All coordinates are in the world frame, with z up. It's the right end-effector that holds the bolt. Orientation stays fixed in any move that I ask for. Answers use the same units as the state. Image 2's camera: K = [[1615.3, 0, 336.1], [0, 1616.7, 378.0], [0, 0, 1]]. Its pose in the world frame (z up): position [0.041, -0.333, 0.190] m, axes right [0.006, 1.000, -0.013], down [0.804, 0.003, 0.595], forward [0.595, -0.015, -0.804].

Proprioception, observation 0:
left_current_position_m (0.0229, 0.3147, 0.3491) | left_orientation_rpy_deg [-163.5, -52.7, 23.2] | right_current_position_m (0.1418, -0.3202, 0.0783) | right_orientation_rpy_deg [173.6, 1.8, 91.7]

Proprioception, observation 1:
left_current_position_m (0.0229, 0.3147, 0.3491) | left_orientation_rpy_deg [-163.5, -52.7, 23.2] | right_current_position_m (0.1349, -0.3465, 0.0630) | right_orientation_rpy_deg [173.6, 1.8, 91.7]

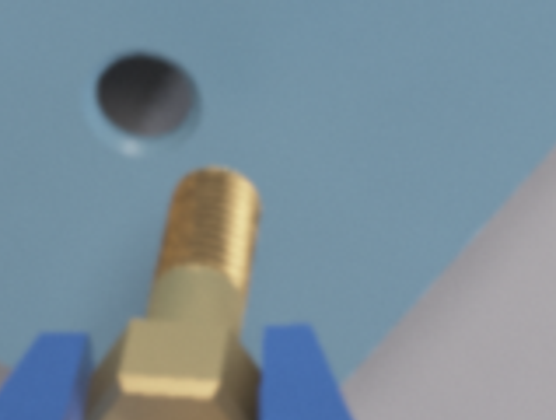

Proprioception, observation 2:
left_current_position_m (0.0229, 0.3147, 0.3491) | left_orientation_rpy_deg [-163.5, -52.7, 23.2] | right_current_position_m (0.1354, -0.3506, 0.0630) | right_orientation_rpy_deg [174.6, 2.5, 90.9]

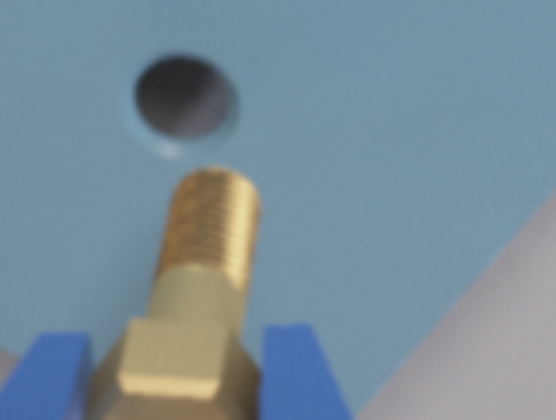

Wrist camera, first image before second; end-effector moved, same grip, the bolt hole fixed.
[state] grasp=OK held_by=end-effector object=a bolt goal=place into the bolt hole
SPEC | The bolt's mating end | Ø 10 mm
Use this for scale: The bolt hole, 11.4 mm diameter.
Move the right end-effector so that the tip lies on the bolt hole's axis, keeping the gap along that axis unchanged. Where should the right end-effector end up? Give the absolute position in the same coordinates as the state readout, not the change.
(0.1320, -0.3558, 0.0630)
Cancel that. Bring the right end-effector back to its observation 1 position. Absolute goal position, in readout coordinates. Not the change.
(0.1349, -0.3465, 0.0630)
